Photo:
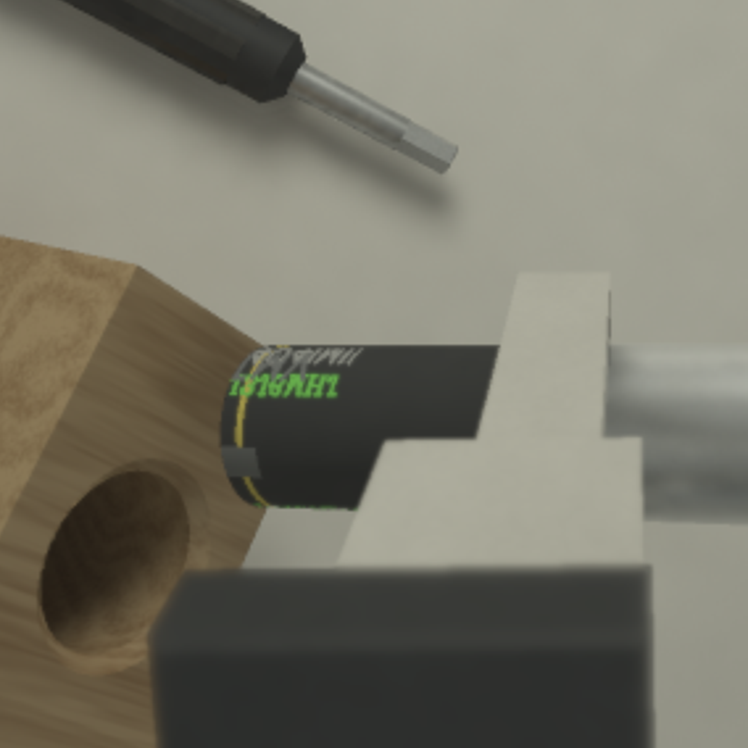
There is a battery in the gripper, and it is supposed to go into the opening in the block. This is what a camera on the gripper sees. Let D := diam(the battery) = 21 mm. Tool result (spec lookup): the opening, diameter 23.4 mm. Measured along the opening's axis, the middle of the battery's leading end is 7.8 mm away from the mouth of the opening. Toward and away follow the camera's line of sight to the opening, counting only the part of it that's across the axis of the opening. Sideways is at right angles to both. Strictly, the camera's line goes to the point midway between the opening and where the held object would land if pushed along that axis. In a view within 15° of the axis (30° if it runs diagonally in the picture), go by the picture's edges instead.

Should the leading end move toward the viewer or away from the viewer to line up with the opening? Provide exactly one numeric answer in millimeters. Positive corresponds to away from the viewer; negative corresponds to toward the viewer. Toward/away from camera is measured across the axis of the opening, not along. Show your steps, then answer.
Leading end at [264, 425], opening at [129, 565]
Gap along the axis ≈ 7.8 mm
Pushed straight in, it lands at [223, 413]
Its miss has a component of 32.2 px away from the viewer
Scale that way ≈ 5.47 px/mm
Offset = 32.2 / 5.47 = 5.9 mm
Final answer: -5.9

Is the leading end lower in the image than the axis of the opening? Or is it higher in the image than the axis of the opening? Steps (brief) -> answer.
Leading end at [264, 425], opening at [129, 565]
Gap along the axis ≈ 7.8 mm
Pushed straight in, it lands at [223, 413]
Its miss has a component of 173.6 px toward the top of the picture
Scale that way ≈ 8.0 px/mm
Offset = 173.6 / 8.0 = 21.7 mm
Final answer: Higher

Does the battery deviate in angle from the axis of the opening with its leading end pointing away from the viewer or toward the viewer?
Toward

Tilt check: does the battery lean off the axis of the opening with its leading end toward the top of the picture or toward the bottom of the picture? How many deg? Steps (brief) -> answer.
Leading end at [264, 425]
50 mm back along its center line: [618, 431]
If it were straight, that would be at [577, 512]
The difference has a component of 94.8 px toward the top of the picture
At about 8.64 px/mm, that's 94.8 / 8.64 = 11.0 mm
Its back end leans asin(11.0 / 50) = 13° that way, so its leading end points toward the bottom of the picture
Final answer: Down, 13 deg

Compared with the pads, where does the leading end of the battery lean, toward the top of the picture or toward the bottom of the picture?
Down
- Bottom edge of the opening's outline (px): [92, 658]
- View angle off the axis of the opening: 45 deg
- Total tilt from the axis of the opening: 15 deg
